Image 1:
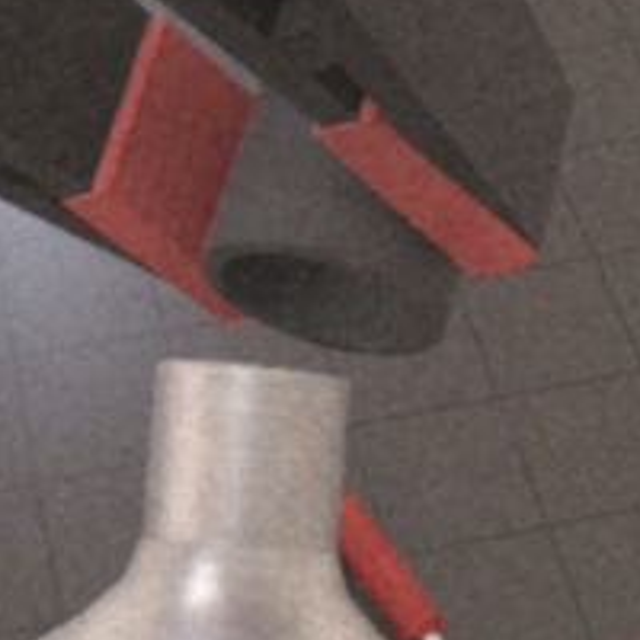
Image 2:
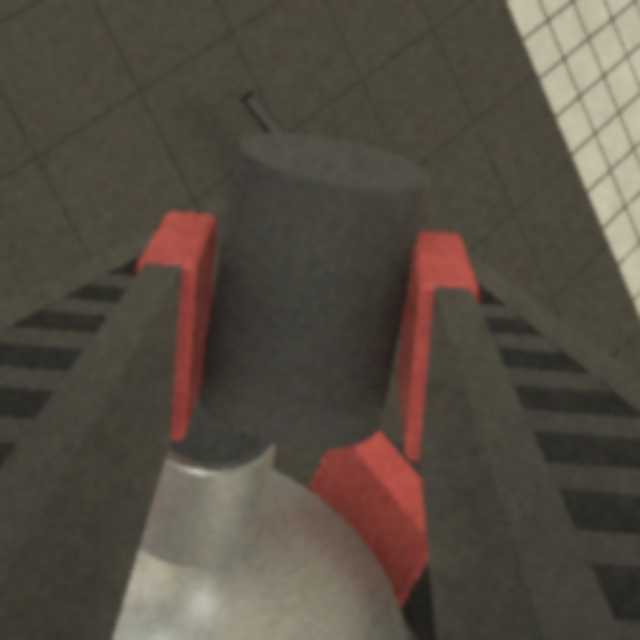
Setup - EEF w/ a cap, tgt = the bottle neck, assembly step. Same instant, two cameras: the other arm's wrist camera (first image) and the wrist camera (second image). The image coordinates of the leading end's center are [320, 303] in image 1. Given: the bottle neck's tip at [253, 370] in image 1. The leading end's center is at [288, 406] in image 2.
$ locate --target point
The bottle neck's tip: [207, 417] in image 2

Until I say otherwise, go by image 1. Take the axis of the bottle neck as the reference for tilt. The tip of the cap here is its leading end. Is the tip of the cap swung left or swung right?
It's swung left.
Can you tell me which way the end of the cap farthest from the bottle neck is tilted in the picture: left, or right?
Right
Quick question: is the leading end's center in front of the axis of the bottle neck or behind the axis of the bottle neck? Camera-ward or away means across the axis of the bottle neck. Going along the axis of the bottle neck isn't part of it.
In front
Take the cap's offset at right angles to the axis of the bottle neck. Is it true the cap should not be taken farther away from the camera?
No
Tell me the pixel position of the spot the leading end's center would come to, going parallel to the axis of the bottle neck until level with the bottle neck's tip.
[314, 368]
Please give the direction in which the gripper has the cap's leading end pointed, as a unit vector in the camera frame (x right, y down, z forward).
[-0.30, 0.91, -0.29]
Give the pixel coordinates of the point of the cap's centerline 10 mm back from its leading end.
[356, 190]
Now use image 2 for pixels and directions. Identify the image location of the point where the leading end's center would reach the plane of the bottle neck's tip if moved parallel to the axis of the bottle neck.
[280, 441]
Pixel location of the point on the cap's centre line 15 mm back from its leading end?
[313, 272]
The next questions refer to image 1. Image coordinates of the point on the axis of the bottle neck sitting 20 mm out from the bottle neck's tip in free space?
[273, 128]
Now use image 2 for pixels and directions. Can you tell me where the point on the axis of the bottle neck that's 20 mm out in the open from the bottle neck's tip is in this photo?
[234, 272]
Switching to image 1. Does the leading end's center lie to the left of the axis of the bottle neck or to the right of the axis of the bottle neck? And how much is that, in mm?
4.8 mm right
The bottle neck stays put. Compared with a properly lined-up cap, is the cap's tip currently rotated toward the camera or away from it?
The tip is rotated 14° toward the camera.
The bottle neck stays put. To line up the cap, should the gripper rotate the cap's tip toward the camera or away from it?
Rotate the tip 14° away from the camera.
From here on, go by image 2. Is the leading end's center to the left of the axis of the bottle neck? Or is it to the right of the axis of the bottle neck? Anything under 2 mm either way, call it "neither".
Right
